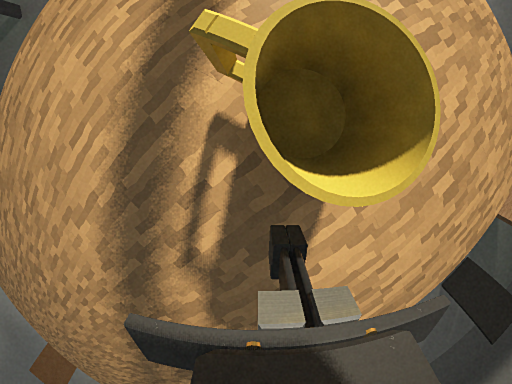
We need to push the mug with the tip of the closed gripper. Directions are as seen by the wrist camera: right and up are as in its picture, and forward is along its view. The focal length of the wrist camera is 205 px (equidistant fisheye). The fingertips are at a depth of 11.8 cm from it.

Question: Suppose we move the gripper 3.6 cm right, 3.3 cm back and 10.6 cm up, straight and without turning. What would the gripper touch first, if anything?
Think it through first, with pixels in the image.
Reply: Path of the gripper's tip: (283, 241) to (352, 51)
Height above the table: 5.2 cm to 5.2 cm
After 3.0 cm, a finger hits the mug at (318, 176).
Answer: The mug

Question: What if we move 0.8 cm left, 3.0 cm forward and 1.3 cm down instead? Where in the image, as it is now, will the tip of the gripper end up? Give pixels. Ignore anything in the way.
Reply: (267, 248)

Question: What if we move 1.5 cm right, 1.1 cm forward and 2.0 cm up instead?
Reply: (304, 206)
